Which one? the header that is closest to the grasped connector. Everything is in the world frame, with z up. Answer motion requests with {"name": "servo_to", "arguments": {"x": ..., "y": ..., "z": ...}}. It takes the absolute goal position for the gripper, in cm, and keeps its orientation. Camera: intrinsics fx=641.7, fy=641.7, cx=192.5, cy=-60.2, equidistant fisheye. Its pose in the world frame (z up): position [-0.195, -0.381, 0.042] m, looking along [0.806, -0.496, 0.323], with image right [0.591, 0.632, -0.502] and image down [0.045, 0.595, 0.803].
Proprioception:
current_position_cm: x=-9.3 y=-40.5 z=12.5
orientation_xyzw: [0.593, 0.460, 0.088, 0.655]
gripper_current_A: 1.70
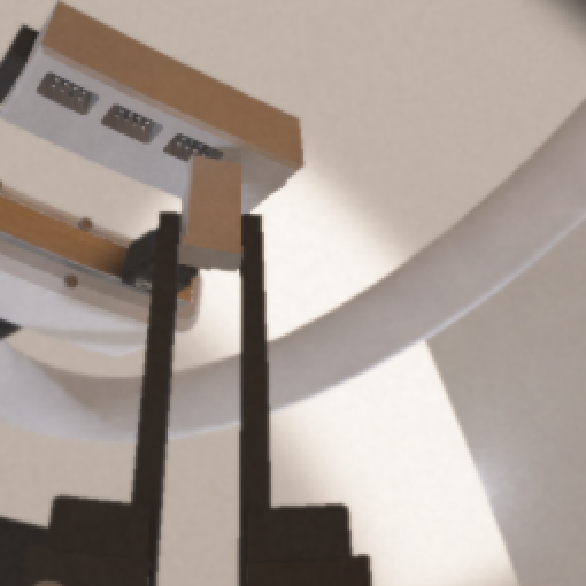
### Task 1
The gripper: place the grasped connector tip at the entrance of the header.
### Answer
{"name": "servo_to", "arguments": {"x": -9.5, "y": -41.0, "z": 12.4}}
